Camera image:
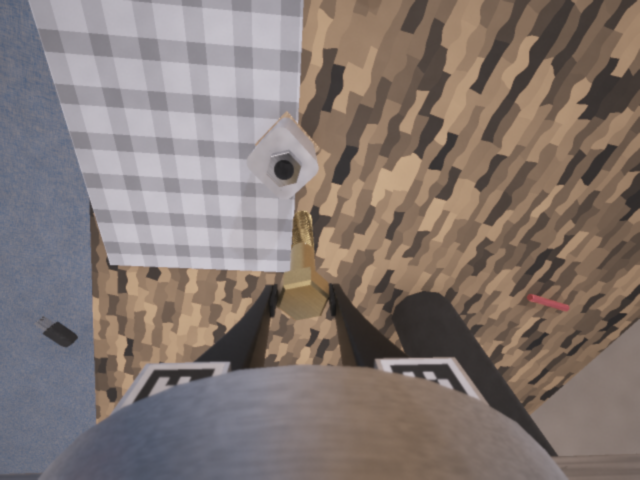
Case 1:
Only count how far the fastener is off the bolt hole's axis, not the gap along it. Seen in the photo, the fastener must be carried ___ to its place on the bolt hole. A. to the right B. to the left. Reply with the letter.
B
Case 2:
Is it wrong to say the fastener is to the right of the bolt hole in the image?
No
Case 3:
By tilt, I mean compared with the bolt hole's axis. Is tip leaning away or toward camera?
toward
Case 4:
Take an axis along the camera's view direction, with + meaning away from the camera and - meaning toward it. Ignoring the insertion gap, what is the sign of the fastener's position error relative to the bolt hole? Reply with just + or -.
+
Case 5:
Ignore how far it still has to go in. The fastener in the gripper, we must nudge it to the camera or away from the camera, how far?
To the camera, 22.1 mm.
